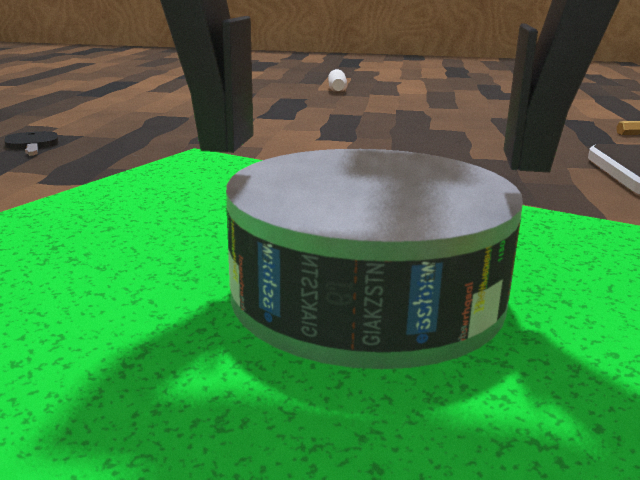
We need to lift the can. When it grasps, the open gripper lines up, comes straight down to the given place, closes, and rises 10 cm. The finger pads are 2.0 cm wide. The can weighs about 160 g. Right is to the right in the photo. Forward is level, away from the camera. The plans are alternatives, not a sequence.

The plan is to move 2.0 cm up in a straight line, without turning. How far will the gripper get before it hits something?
All the way

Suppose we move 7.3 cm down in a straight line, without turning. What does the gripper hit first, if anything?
The can

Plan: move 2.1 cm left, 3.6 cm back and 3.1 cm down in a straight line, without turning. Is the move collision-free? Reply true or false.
false

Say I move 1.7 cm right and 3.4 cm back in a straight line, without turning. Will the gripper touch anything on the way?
No

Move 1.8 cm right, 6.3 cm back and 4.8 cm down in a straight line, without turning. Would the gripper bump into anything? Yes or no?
Yes
